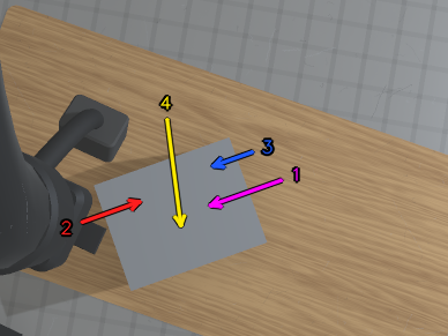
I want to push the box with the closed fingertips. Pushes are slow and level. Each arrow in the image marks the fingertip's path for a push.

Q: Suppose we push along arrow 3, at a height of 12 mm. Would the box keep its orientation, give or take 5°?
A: No.
